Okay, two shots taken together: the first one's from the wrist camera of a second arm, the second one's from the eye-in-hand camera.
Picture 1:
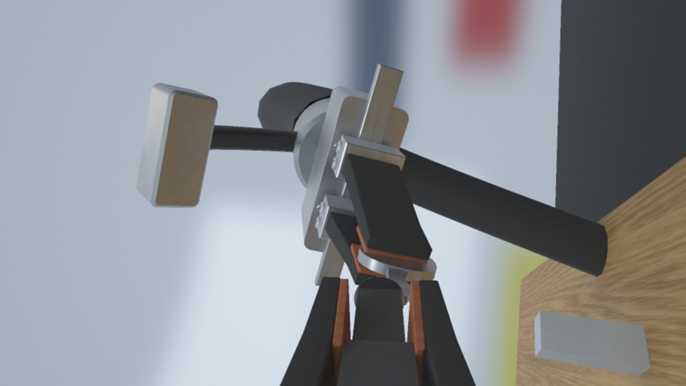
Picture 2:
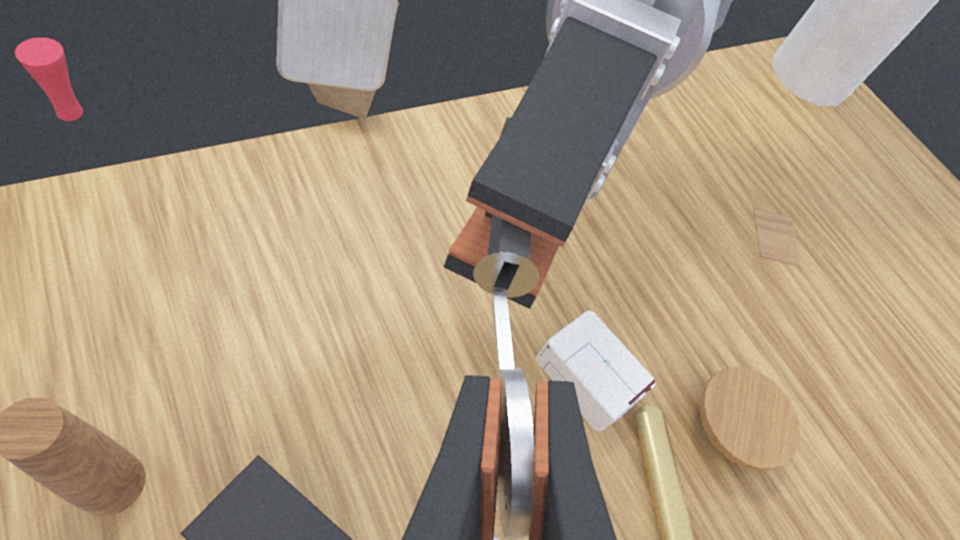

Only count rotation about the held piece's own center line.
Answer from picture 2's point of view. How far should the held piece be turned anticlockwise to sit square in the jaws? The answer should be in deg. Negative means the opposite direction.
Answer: 4.1
